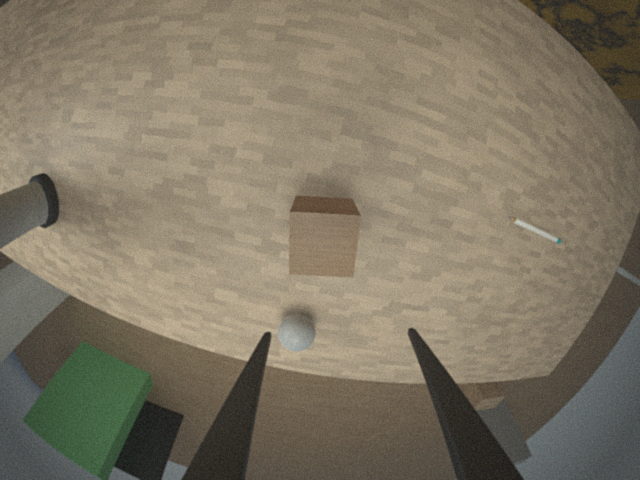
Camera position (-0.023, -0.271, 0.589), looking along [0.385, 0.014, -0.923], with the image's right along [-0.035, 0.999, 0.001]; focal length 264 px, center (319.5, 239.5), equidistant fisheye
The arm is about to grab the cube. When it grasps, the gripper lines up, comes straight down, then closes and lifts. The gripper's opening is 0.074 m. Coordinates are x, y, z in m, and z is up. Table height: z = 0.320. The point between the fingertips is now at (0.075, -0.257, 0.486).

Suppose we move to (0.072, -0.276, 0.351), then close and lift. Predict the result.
A finger hits the cube on the way in.

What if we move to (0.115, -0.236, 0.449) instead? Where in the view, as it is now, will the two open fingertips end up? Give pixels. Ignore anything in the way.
(310, 341) and (409, 336)

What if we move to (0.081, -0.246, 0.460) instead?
(294, 315) and (410, 311)
